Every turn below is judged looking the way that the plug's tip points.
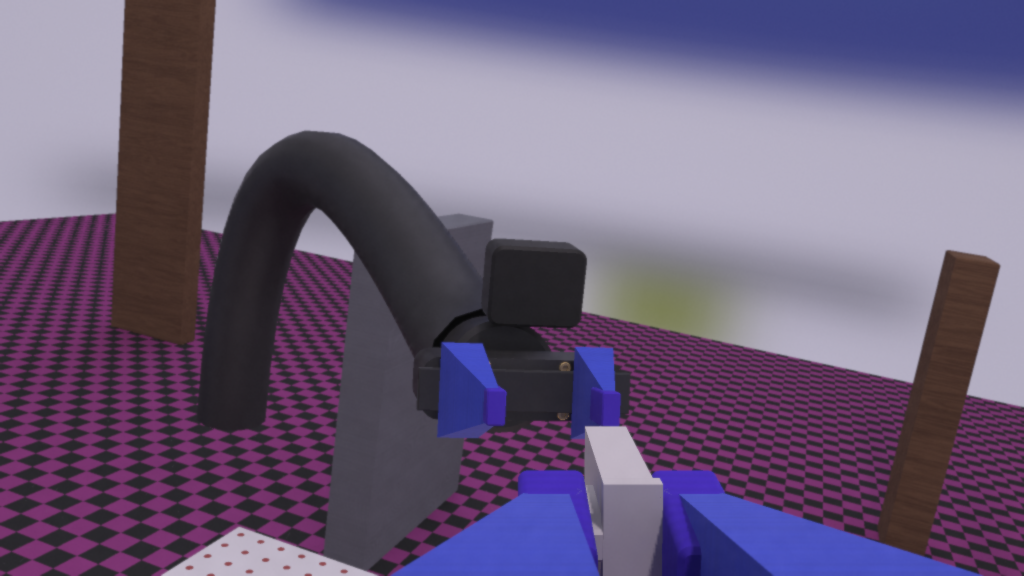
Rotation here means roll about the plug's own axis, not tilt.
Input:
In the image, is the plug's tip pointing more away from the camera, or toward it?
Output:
away
